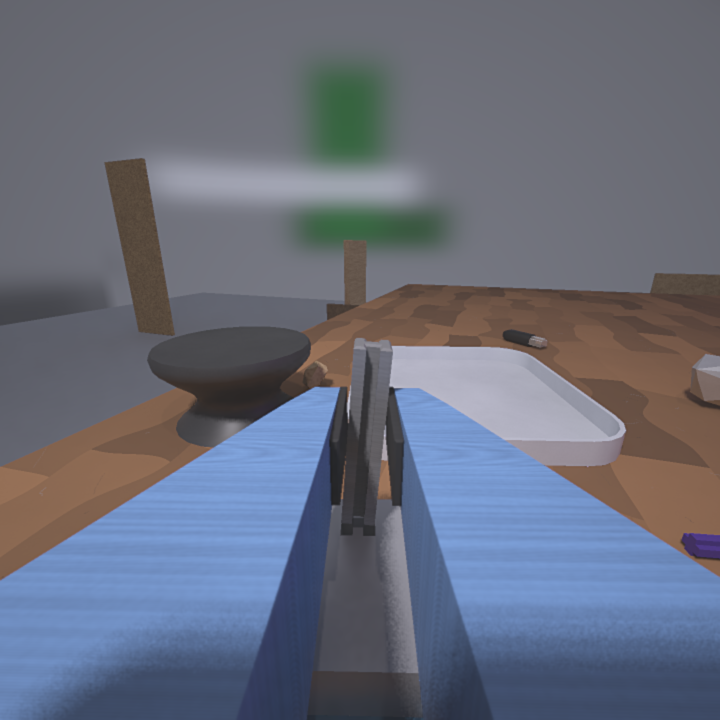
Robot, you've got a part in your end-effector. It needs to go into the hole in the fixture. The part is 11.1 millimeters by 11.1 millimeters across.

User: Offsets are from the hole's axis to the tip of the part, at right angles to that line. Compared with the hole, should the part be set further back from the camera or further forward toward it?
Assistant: Further forward

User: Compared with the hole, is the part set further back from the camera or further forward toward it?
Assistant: Further back

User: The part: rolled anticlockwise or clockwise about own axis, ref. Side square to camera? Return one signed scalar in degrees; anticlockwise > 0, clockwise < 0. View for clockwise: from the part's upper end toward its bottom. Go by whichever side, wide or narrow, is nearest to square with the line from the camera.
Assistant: 2.2

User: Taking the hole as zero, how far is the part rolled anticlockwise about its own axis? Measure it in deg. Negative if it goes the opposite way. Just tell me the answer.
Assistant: 0.0

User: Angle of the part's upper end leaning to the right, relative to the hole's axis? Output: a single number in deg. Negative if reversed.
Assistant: 4.4

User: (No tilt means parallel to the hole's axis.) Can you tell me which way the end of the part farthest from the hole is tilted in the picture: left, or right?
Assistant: Right

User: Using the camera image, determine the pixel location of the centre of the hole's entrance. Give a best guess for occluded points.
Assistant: (358, 522)

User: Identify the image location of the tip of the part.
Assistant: (358, 513)

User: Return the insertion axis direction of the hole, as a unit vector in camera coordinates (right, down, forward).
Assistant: [0.00, 0.95, 0.31]

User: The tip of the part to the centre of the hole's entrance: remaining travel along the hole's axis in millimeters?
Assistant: 2.9 mm

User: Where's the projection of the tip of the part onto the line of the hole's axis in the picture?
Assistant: (358, 515)

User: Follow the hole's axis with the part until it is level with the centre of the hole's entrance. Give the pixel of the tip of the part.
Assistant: (358, 520)
